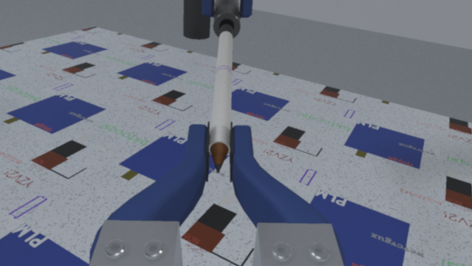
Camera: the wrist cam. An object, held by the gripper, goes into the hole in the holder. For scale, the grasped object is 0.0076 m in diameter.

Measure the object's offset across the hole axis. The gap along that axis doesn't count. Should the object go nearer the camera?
Yes
